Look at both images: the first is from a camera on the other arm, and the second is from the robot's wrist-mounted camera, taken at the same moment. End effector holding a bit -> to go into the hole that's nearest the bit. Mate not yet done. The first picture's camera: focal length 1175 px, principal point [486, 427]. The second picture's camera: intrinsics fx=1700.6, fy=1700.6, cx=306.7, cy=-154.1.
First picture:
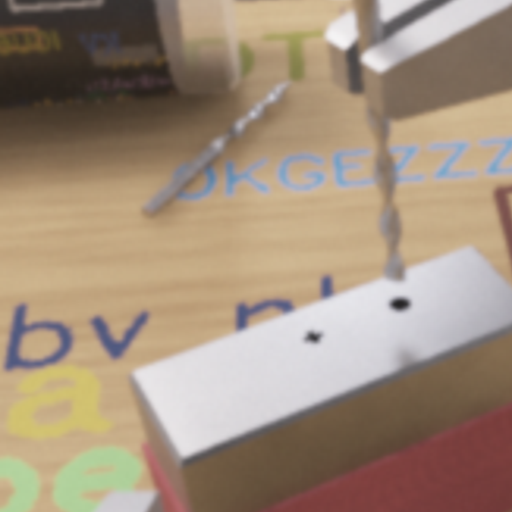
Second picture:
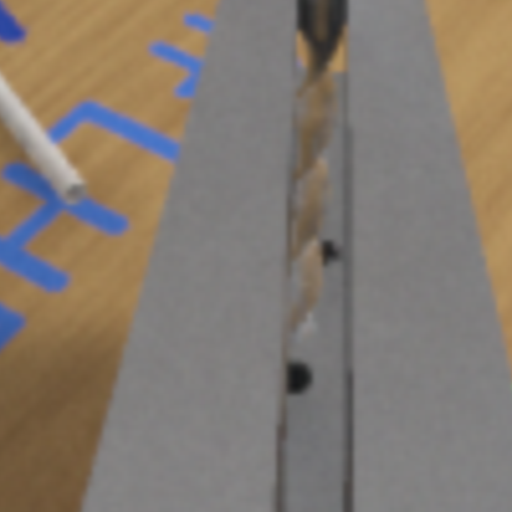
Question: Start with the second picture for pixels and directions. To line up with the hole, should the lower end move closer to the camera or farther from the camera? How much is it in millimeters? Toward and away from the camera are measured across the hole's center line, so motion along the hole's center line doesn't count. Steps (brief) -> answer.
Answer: The second picture: lower end at [296, 335], hole at [291, 377]
The first picture: lower end at [395, 279], hole at [400, 303]
Let g be the gap along the axis, d the offset away from the second picture's camera, and s the offset to the right in the second picture
s ≈ 0.5 mm
In the second picture it looks 3.7 mm out along the axis: 0.65 g + 0.76 d = 3.7
In the first picture it looks 4.2 mm out along the axis: 0.75 g - 0.4 d + 0.52 s = 4.2
Solving: g = 5.4 mm, d = 0.3 mm
Answer: 0.3 mm closer
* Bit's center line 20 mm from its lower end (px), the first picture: [384, 177]
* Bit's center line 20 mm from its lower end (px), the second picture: [308, 177]
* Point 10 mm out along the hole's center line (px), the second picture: [291, 303]
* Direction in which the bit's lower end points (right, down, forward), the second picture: [-0.06, 0.84, 0.54]
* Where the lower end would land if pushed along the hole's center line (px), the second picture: [296, 374]
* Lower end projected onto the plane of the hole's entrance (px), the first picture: [396, 303]
